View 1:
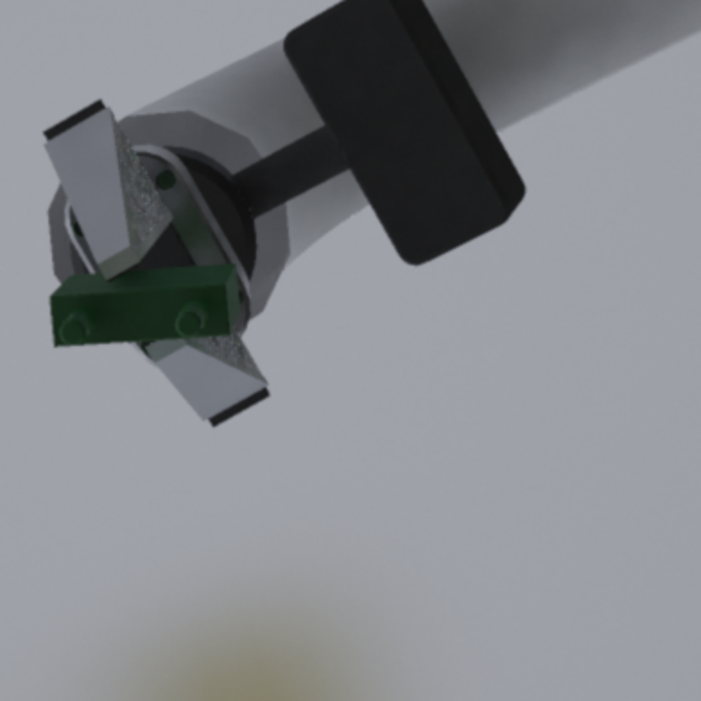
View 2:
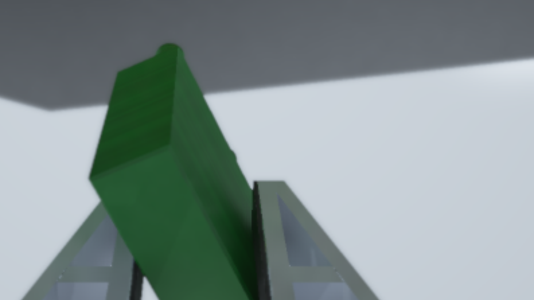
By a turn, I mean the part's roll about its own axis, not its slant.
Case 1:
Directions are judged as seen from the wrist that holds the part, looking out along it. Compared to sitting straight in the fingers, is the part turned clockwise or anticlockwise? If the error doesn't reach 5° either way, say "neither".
Anticlockwise

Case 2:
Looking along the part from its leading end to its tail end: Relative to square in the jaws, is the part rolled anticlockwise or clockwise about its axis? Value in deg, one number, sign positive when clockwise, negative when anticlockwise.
25

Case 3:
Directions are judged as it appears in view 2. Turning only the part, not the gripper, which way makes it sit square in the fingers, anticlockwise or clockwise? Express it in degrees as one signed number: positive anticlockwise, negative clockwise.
-25
